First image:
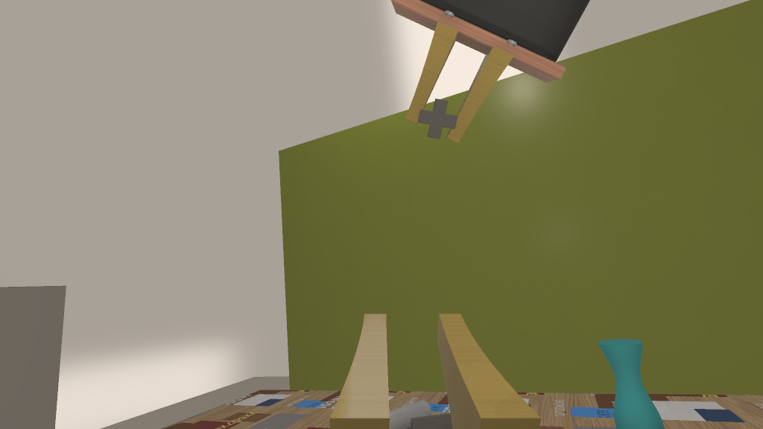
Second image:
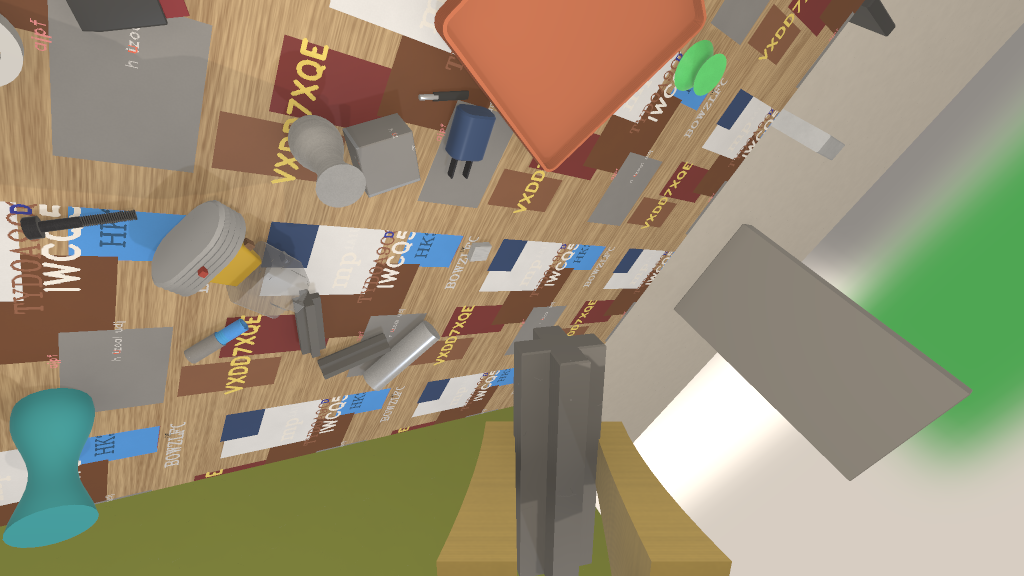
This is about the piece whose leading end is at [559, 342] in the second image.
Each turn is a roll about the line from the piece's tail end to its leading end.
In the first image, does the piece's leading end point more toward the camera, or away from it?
toward
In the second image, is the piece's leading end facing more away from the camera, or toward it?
toward
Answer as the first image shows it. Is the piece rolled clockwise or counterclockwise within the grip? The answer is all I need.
counterclockwise
